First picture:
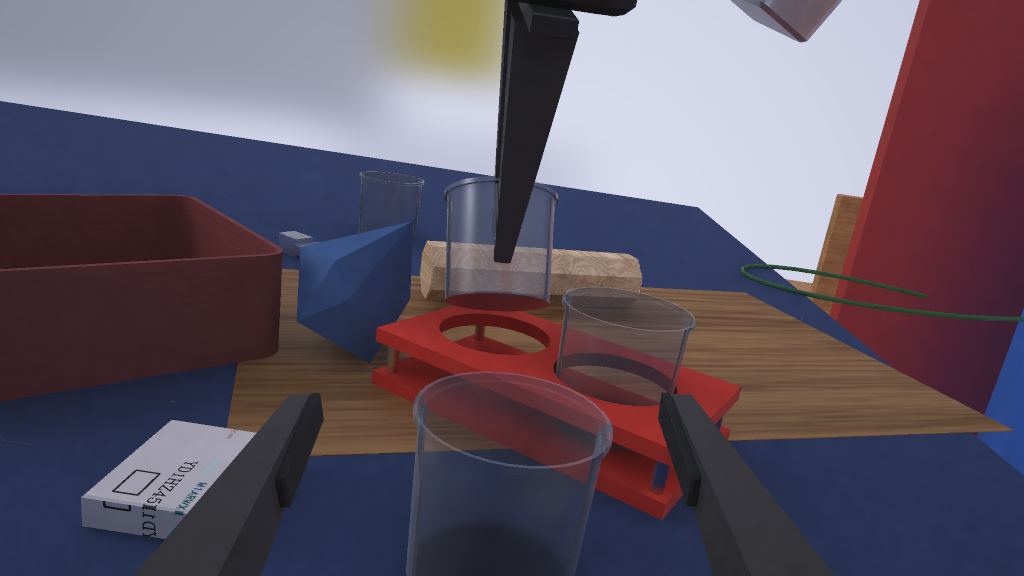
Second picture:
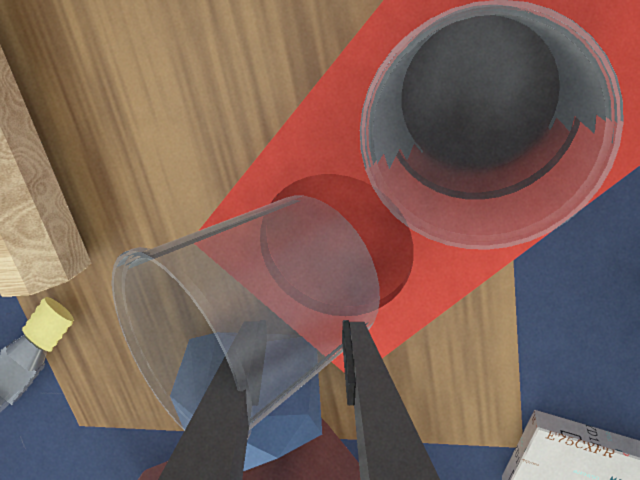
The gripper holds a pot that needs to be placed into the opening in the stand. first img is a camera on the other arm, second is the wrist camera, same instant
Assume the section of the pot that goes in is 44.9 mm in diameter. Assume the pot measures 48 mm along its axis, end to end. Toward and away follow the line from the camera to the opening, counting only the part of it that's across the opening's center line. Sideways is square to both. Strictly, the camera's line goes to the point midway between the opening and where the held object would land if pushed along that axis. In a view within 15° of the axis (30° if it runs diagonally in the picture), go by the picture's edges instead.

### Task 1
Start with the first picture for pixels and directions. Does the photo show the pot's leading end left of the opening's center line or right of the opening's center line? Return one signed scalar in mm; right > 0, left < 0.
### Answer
-1.0
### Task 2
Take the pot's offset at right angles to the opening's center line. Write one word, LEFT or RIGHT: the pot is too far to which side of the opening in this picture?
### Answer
LEFT
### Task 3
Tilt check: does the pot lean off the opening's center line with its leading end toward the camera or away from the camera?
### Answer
Toward
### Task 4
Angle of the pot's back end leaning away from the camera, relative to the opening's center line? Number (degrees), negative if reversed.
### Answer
+27
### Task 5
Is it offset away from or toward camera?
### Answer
Away
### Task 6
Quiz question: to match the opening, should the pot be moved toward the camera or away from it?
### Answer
Toward it
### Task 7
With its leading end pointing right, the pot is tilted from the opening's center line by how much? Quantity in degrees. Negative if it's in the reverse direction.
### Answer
+6
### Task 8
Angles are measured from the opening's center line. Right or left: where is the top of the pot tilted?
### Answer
left
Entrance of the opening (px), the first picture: (495, 332)
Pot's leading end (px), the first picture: (497, 302)
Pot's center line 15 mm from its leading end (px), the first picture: (498, 268)
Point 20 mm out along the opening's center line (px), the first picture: (501, 288)
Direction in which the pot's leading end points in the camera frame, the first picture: [-0.04, 0.98, -0.20]
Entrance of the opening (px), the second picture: (334, 249)
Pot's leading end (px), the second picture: (316, 270)
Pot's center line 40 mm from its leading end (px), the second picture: (201, 337)
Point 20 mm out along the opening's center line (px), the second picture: (317, 281)
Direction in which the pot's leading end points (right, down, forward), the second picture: [0.67, -0.36, 0.65]
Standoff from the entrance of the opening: 12.9 mm
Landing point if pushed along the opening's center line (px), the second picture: (326, 250)
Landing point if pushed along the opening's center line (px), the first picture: (493, 330)
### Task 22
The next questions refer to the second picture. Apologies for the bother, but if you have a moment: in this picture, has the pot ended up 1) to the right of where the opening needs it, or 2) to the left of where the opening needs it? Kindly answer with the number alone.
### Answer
2
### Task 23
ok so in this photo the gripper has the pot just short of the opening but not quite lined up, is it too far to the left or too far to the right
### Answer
too far to the left
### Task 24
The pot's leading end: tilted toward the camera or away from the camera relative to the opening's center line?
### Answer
Toward
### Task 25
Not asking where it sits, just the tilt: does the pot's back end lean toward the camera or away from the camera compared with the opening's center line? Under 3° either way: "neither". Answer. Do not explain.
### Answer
Away
